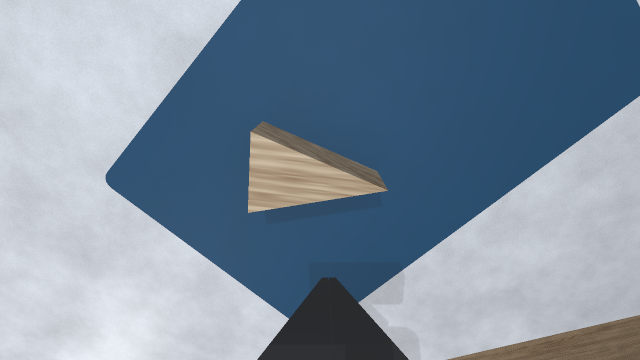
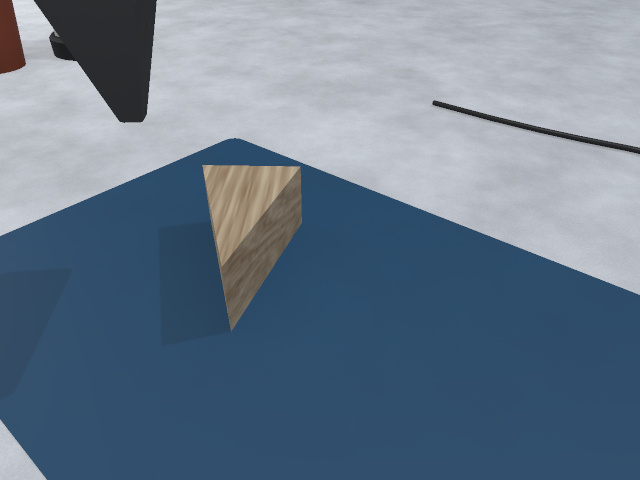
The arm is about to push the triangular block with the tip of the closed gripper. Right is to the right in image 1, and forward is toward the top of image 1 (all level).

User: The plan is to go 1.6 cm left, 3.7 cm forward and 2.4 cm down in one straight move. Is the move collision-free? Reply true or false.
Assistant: true
